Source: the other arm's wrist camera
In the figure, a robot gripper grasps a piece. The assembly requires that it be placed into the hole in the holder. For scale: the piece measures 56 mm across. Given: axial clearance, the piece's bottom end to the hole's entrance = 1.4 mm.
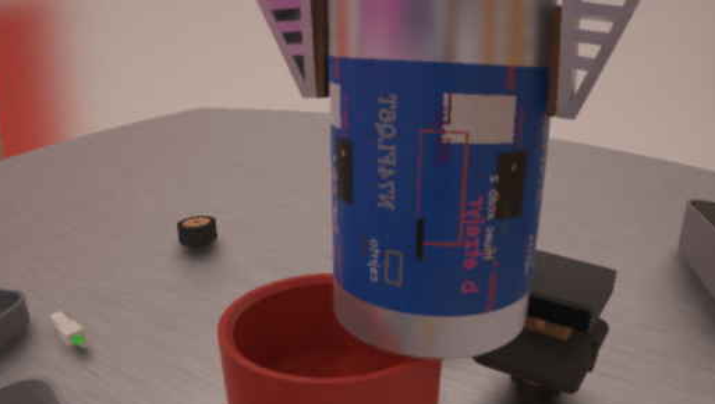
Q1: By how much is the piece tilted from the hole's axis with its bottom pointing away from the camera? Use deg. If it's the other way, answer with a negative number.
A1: 1

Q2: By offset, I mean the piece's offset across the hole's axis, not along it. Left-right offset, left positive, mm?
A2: -29 mm

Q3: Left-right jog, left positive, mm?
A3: 29 mm

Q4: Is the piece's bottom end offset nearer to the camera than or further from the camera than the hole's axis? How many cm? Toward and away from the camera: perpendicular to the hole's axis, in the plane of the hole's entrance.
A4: further, 0.3 cm

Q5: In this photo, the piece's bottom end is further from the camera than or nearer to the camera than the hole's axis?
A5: further

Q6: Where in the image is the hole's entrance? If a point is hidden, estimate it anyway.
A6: [330, 318]

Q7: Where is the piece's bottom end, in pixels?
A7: [429, 311]

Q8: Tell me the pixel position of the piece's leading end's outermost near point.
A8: [436, 359]

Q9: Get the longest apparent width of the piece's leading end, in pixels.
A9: 177 px

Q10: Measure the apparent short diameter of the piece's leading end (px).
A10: 84 px

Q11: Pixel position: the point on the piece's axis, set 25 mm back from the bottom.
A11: [434, 231]

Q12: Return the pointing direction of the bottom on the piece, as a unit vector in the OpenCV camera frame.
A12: [0.01, 0.86, 0.51]

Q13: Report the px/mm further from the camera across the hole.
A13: 1.7

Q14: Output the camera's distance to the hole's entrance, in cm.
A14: 16.7 cm

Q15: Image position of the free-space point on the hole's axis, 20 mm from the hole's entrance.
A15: [328, 254]

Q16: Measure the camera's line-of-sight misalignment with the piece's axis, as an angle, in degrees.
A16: 62°

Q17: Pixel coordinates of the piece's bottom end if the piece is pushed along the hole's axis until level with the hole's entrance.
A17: [429, 315]

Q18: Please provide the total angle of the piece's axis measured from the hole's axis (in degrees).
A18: 1°
